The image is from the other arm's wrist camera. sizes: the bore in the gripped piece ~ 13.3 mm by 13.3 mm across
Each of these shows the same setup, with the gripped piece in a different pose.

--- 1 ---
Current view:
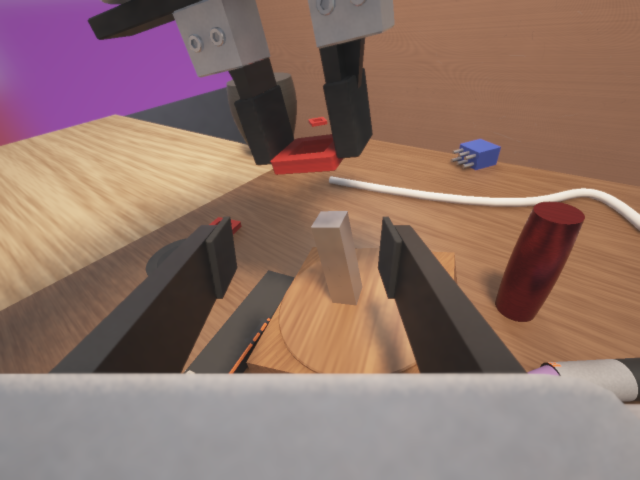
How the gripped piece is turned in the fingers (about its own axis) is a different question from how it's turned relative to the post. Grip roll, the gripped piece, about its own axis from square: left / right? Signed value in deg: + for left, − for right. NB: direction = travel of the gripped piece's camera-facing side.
0
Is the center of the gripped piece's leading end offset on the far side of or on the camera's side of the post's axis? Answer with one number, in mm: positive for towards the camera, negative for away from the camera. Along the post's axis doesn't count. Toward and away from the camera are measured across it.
0.0
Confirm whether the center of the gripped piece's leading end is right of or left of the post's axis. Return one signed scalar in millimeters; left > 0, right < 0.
0.0
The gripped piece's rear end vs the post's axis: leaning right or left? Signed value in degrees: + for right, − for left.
0
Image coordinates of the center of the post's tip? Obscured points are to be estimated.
(329, 219)
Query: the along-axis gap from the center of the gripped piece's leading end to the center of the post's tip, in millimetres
25.1

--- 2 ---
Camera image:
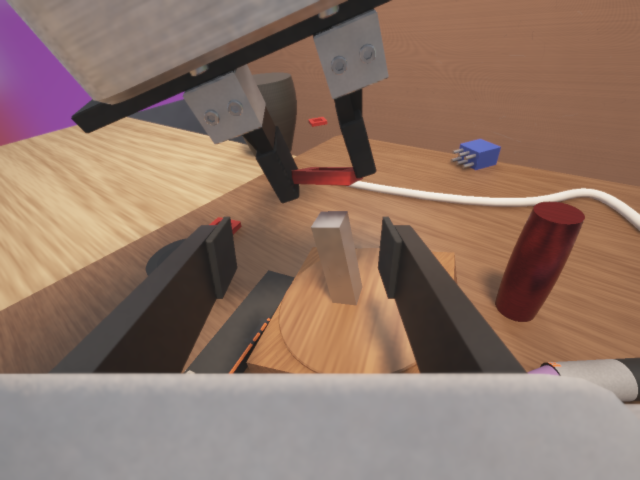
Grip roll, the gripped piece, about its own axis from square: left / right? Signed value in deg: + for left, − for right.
+13
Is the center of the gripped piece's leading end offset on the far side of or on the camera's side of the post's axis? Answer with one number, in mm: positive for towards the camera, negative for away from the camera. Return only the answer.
-6.6
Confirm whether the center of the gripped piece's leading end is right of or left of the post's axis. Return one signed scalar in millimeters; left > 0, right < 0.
-3.2
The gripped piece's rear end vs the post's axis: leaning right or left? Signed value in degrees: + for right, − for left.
+13
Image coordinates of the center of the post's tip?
(329, 219)
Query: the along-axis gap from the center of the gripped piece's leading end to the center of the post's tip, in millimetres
12.8

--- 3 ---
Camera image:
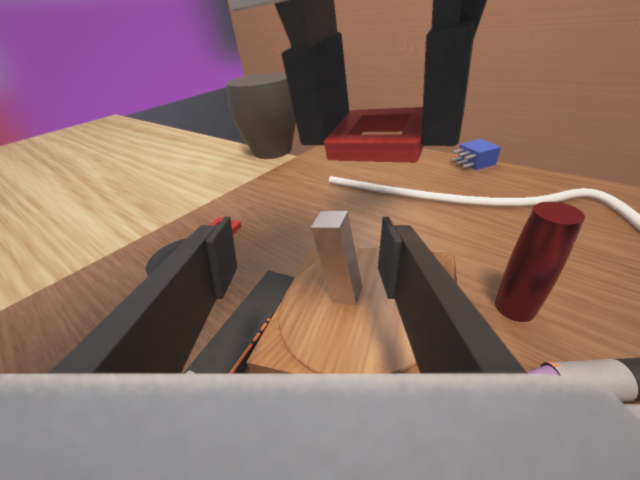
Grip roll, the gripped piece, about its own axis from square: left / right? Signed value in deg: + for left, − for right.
0
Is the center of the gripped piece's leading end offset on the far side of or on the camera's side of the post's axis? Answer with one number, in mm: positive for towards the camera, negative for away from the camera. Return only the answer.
+24.0
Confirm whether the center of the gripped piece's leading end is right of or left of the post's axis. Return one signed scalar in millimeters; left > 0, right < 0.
-20.1
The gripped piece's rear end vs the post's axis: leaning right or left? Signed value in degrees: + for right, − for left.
+3
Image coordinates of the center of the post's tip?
(329, 219)
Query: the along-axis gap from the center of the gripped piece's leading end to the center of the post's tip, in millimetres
34.3

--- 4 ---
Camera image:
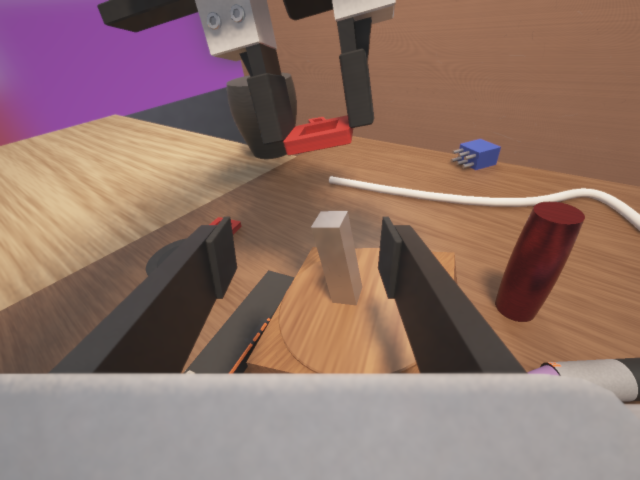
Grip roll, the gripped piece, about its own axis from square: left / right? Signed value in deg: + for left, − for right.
-2
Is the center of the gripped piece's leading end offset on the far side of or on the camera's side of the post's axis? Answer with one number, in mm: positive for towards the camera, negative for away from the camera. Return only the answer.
-7.5
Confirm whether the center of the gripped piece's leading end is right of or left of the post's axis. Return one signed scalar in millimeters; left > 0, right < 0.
-3.9
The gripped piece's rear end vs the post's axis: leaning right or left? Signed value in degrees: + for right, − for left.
0
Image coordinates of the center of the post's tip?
(329, 219)
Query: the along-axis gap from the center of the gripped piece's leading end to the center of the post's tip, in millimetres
28.6

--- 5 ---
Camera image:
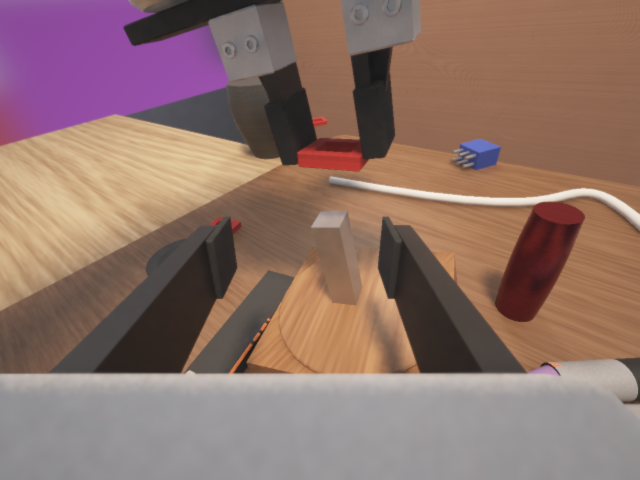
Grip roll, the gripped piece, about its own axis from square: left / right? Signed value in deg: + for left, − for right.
0
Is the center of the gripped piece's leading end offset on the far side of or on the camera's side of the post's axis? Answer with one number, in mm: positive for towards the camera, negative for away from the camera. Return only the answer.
-3.8
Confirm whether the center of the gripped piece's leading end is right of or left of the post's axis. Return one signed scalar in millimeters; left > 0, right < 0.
-7.9
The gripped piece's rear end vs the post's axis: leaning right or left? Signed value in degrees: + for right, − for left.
+10
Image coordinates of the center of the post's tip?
(329, 219)
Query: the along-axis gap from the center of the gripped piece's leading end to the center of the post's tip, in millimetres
21.7

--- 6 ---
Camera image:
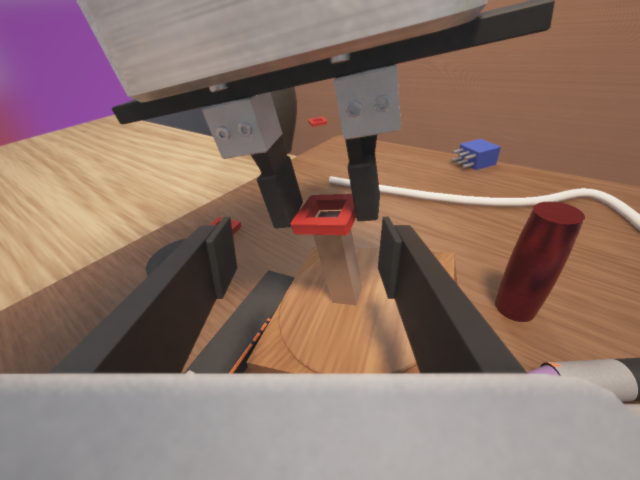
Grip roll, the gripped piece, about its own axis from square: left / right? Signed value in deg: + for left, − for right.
+9
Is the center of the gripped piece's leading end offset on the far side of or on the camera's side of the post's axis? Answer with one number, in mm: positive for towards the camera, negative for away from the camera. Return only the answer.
0.0
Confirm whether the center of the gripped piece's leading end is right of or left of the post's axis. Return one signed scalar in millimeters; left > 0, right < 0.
+0.2
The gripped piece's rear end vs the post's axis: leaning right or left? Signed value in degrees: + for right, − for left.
0
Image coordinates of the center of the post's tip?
(329, 219)
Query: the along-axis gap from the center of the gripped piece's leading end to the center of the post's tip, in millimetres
0.2

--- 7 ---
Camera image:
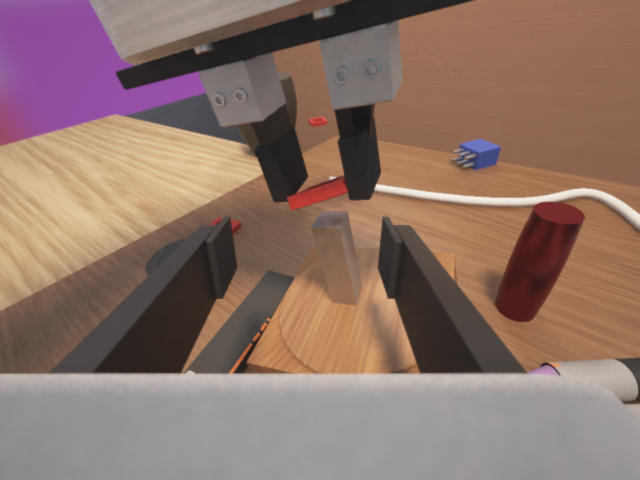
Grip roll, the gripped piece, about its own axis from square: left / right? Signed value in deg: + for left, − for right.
-2
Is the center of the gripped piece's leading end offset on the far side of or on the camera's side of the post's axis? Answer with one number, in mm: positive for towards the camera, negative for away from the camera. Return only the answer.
+0.7
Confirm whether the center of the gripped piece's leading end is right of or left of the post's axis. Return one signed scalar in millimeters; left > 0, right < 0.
-1.5
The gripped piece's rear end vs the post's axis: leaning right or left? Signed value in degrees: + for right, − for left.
-6
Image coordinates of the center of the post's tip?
(329, 219)
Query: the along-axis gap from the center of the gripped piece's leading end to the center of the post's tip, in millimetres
10.5

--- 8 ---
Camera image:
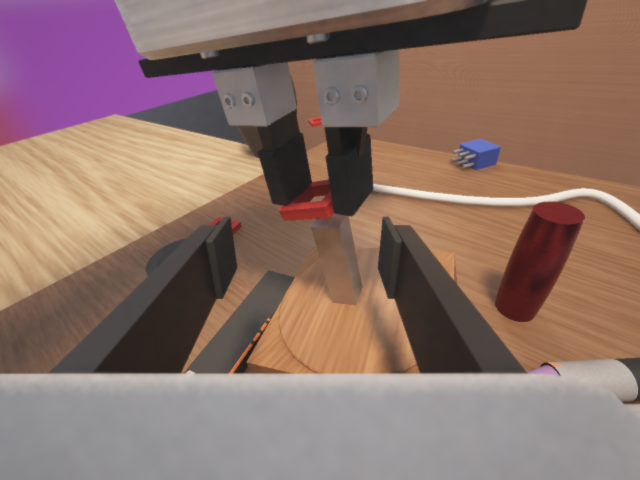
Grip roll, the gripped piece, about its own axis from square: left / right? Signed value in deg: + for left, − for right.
0
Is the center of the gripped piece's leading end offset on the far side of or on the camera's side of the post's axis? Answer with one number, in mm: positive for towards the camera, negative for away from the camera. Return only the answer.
-1.0
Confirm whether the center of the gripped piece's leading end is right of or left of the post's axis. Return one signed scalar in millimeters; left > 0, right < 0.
+2.3
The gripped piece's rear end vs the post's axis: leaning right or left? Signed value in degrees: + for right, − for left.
-8
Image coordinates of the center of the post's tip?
(329, 219)
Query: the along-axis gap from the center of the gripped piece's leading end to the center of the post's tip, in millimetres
7.1
